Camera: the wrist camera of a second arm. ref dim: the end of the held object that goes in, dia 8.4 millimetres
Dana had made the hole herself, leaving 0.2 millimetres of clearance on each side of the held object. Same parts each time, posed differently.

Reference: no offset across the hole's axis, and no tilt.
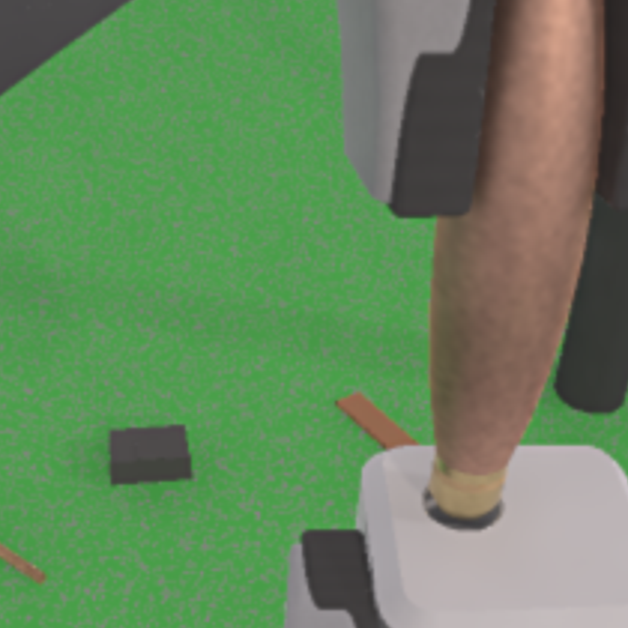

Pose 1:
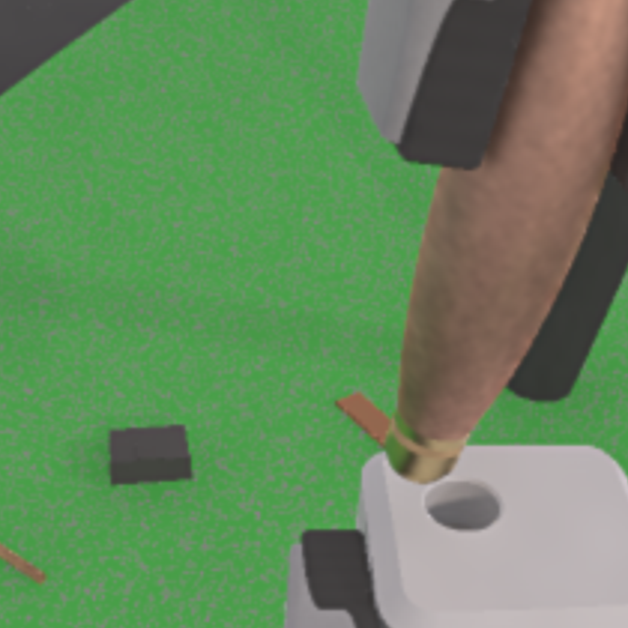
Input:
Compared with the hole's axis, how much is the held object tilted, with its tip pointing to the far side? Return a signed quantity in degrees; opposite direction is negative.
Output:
2
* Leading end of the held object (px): [416, 462]
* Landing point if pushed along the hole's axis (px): [410, 501]
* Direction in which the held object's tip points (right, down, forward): [-0.15, 0.80, 0.58]

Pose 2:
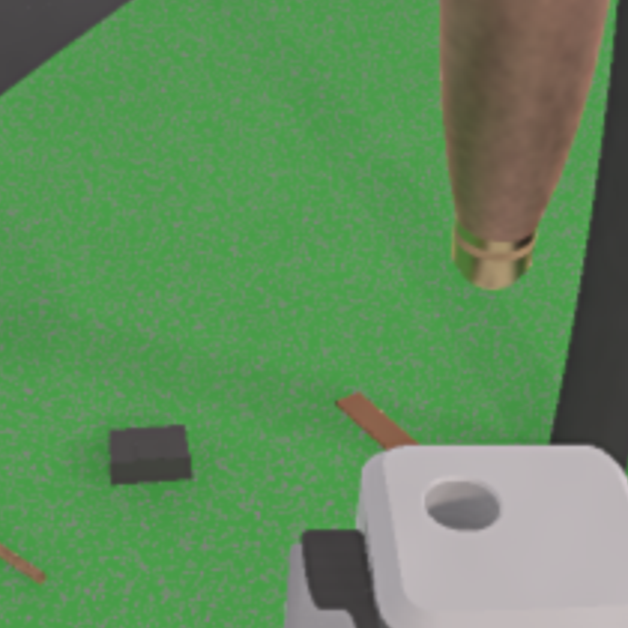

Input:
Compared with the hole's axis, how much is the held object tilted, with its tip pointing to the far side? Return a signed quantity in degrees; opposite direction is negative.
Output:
15
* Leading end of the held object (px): [489, 267]
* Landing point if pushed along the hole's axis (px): [455, 471]
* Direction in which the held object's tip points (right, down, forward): [0.08, 0.70, 0.71]

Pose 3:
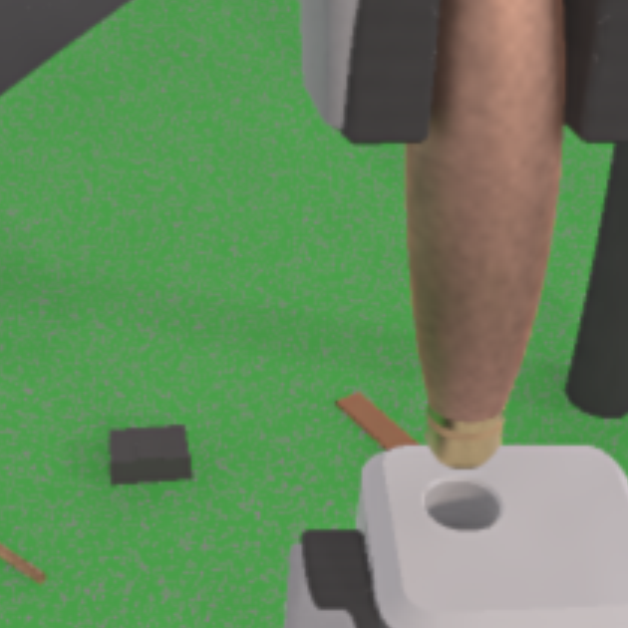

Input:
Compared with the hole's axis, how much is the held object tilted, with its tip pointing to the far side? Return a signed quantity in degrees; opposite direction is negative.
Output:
2
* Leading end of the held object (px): [461, 450]
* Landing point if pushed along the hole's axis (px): [453, 497]
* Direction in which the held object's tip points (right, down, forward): [0.07, 0.84, 0.53]

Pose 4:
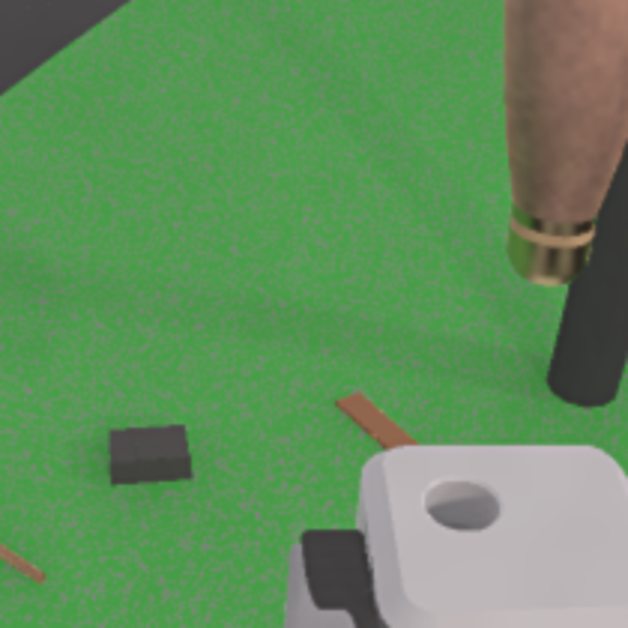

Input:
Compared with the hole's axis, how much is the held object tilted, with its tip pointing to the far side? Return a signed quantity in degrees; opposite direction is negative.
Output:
1
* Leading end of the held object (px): [544, 268]
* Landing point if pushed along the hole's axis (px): [498, 496]
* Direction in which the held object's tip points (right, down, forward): [0.01, 0.85, 0.53]

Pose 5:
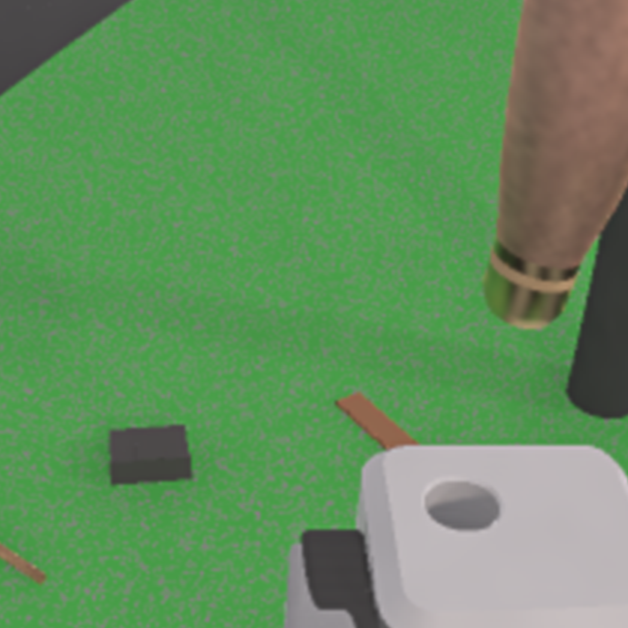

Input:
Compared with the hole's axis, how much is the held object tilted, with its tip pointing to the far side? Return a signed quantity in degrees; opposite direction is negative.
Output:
0
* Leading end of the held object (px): [519, 308]
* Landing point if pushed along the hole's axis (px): [475, 528]
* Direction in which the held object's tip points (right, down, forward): [-0.12, 0.82, 0.56]

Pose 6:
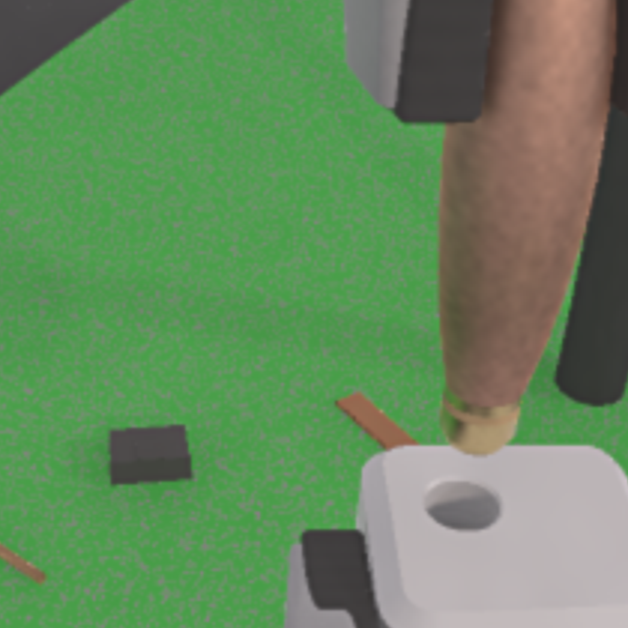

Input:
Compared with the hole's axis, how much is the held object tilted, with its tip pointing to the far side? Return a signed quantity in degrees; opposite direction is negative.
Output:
1
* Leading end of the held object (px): [474, 436]
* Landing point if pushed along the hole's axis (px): [461, 502]
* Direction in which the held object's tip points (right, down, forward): [0.01, 0.84, 0.54]

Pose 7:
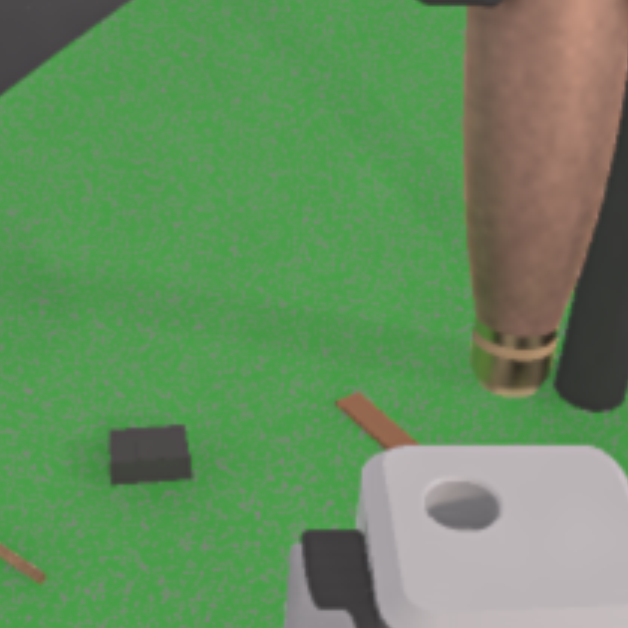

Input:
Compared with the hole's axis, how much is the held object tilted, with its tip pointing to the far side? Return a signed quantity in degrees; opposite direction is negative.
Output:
-3
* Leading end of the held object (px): [508, 379]
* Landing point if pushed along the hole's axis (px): [478, 522]
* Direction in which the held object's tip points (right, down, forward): [0.01, 0.89, 0.46]
